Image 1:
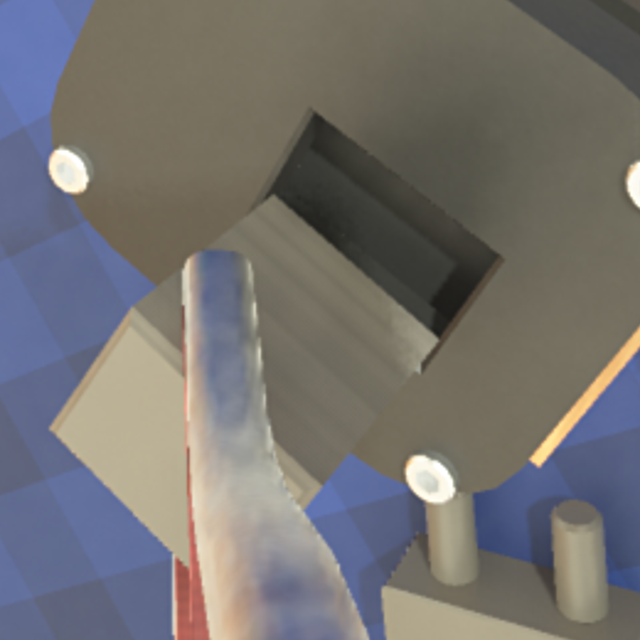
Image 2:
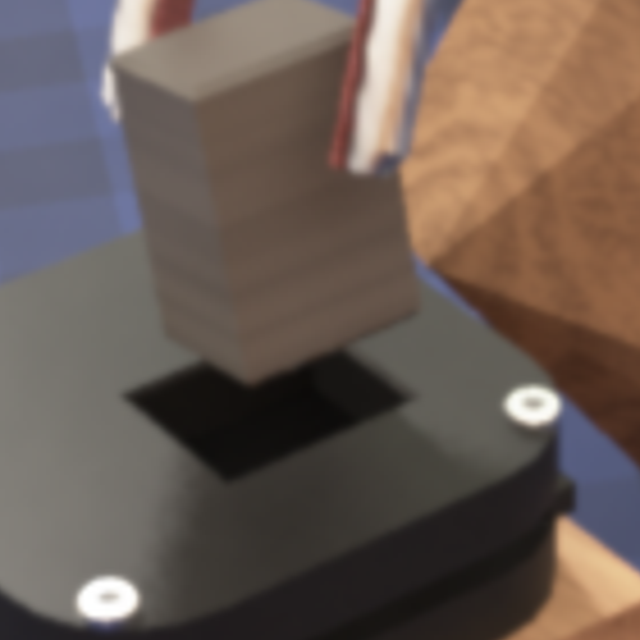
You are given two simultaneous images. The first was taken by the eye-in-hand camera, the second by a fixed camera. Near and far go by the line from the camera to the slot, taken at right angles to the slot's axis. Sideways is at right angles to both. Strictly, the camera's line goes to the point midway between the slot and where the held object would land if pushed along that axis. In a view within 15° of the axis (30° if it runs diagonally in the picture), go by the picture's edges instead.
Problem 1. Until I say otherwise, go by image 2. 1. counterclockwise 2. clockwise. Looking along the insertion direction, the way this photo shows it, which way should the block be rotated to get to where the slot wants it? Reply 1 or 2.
1
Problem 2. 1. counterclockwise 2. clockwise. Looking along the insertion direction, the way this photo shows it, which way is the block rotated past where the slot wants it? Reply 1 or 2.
2
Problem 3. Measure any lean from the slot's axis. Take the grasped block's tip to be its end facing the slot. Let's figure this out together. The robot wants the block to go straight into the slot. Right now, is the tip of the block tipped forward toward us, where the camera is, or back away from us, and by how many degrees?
Forward toward us, 9 degrees.
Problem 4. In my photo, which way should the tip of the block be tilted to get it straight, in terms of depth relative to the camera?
Away from the camera
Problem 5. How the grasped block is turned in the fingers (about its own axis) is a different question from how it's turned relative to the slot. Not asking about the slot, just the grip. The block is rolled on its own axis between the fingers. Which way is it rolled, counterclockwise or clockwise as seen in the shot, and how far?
Clockwise, 27°
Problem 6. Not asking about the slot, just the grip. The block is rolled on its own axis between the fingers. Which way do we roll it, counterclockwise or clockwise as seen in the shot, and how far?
Counterclockwise, 27°
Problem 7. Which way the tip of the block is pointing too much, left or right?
It points too much to the right.
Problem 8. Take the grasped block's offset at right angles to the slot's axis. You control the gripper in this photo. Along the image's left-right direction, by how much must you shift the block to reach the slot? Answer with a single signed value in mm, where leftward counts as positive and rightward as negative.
+2.4 mm
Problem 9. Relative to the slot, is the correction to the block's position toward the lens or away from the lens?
Away from the lens
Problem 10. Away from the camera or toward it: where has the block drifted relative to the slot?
Toward it
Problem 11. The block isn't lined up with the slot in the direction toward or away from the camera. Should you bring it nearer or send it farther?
Farther
